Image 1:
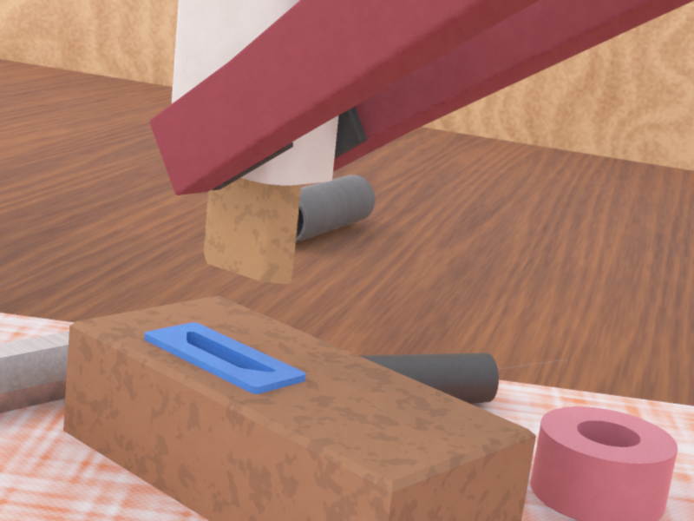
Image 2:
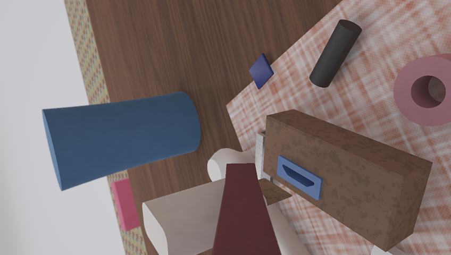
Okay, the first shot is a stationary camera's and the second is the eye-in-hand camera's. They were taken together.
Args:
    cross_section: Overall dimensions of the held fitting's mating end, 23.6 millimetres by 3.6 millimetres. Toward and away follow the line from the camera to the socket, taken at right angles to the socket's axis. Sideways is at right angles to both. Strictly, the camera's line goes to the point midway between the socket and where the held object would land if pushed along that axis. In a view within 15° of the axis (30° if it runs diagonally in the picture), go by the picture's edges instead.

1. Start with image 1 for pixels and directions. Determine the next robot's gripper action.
Roll the held fitting 3° clockwise, as seen from its tail end. Shift the held fitting 1.7 mm left and 2.5 mm away from the camera. Then slide it straight in.
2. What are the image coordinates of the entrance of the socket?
(223, 352)
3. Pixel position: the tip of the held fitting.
(240, 271)
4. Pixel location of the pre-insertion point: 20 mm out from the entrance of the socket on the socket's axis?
(232, 255)
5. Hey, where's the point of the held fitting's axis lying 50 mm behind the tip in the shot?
(262, 6)
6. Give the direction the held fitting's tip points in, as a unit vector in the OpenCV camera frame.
[-0.10, 0.97, 0.23]
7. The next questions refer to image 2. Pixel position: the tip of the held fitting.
(278, 188)
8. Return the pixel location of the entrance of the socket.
(297, 176)
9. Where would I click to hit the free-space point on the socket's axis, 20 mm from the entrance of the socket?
(271, 186)
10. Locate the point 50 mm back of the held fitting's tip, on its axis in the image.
(196, 217)
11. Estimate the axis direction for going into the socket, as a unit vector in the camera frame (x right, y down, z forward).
[0.83, -0.20, 0.52]
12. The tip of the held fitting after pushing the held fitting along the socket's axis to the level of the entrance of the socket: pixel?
(300, 179)
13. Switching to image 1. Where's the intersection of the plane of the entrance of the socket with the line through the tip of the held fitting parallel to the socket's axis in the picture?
(231, 357)
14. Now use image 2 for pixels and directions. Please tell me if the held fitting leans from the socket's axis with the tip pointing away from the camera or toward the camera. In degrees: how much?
toward, 1°
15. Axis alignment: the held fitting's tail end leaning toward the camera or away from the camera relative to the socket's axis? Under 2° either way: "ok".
ok
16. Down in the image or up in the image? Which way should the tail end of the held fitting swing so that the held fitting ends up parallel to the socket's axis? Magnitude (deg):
down, 2°
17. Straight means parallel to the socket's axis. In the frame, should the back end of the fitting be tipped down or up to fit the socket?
down
